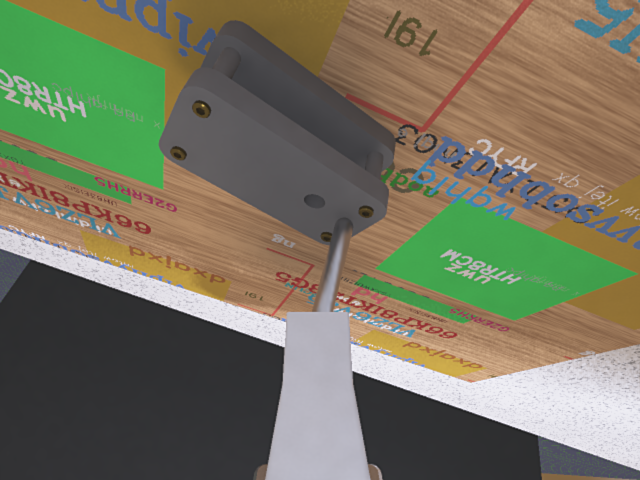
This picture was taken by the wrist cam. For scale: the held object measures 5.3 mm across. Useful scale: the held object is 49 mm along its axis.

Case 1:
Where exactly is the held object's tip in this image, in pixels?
x=345, y=219
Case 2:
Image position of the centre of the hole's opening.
x=314, y=201
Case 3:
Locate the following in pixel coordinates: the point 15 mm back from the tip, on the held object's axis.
x=333, y=266
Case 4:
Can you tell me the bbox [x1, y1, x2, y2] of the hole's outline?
[303, 194, 325, 208]
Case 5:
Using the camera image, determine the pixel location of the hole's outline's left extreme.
x=303, y=199
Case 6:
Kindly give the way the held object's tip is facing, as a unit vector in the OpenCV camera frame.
[0.25, -0.87, 0.43]
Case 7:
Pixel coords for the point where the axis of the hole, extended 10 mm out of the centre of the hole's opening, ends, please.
x=306, y=230
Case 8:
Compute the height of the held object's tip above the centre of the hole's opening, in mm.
0
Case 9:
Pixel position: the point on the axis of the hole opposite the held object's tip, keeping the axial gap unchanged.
x=314, y=202
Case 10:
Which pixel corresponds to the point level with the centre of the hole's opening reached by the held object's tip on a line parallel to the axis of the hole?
x=346, y=218
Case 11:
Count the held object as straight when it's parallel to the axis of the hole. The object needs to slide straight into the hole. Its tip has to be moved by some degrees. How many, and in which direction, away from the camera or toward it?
7 degrees, away from the camera.
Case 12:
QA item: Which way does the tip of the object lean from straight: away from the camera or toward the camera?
The tip leans 7° toward the camera.
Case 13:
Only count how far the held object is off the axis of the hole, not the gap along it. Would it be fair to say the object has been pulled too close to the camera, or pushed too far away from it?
pushed
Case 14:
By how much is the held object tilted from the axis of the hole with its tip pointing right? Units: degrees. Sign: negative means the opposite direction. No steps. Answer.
+2
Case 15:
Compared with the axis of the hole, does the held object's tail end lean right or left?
left
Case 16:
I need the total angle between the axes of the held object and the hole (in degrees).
7
